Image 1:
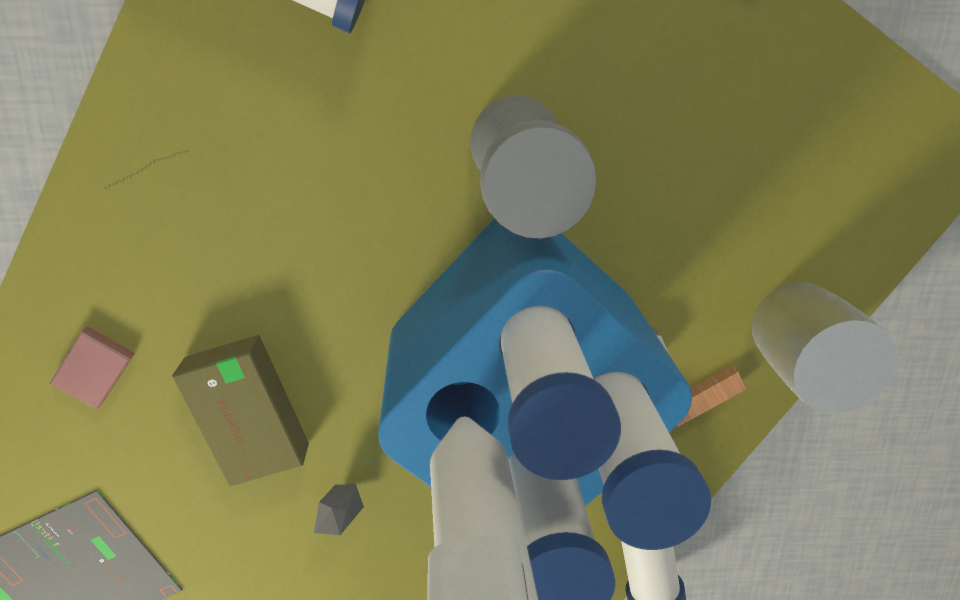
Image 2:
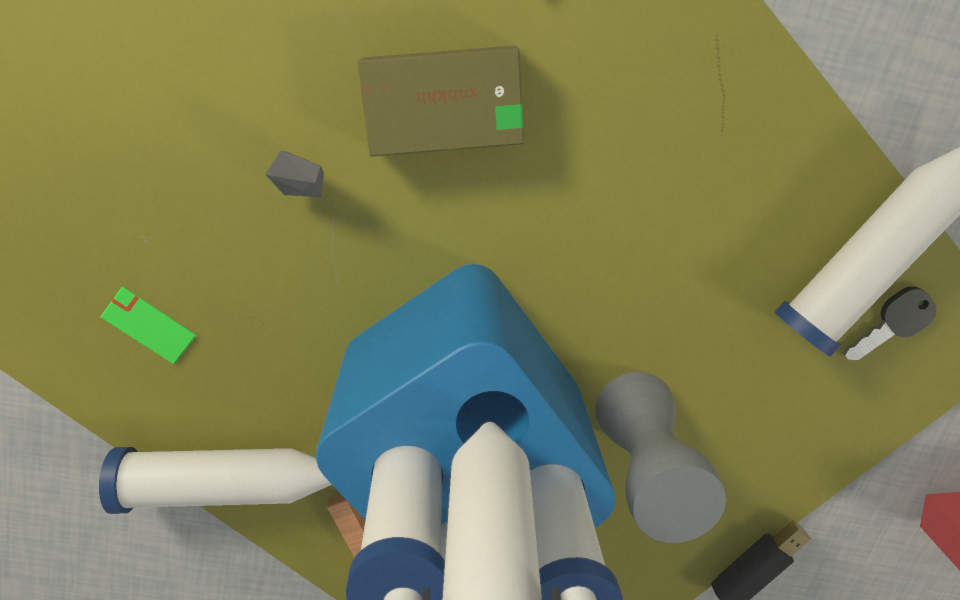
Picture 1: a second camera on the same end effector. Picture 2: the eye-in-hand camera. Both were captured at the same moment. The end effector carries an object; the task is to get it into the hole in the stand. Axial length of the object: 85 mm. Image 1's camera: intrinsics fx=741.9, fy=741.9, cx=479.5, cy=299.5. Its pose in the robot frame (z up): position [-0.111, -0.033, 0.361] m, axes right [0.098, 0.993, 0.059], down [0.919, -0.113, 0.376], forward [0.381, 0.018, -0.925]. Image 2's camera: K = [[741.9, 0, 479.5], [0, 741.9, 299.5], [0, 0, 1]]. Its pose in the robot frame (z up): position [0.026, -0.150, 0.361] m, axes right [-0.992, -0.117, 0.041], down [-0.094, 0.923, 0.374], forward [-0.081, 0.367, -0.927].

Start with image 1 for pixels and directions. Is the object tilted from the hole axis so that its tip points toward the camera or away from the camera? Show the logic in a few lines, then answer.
Tip at (464, 424)
30 mm back along its center line: (473, 492)
If it were straight, that would be at (468, 488)
The difference has a component of 4.1 px away from the camera
At about 3.33 px/mm, that's 4.1 / 3.33 = 1.2 mm
Its tail end leans asin(1.2 / 30) = 2° that way, so its tip points toward the camera
Answer: toward

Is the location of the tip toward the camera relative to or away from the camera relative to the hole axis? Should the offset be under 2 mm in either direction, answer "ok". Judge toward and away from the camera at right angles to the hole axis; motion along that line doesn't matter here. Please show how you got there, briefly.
Image 1: tip at (464, 424), hole at (463, 414)
Image 2: tip at (489, 429), hole at (492, 423)
Let g be the gap along the axis, d the offset away from image 1's camera, and s the offset to the right in image 1
s ≈ 0.0 mm
In image 1 it looks 2.7 mm out along the axis: 0.51 g + 0.86 d = 2.7
In image 2 it looks 1.7 mm out along the axis: 0.52 g - 0.22 d + 0.82 s = 1.7
Solving: g = 3.7 mm, d = 1.0 mm
Answer: ok

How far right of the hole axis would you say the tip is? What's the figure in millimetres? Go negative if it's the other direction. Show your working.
Tip at (464, 424), hole at (463, 414)
Gap along the axis ≈ 3.6 mm
Pushed straight in, it lands at (463, 417)
Its miss has a component of 0.1 px right
Scale that way ≈ 3.45 px/mm
Offset = 0.1 / 3.45 = 0.0 mm
Answer: 0.0

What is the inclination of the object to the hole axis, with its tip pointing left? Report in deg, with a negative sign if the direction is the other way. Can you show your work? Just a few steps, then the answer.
Tip at (464, 424)
30 mm back along its center line: (473, 492)
If it were straight, that would be at (468, 488)
The difference has a component of 4.0 px right
At about 4.02 px/mm, that's 4.0 / 4.02 = 1.0 mm
Its tail end leans asin(1.0 / 30) = 2° that way, so its tip points left
Answer: 2

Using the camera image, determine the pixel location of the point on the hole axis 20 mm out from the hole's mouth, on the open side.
(466, 453)

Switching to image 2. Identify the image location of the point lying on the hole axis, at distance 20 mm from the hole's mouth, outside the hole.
(496, 462)

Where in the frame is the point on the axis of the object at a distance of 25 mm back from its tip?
(490, 484)

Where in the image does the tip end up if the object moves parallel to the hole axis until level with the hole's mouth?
(489, 423)
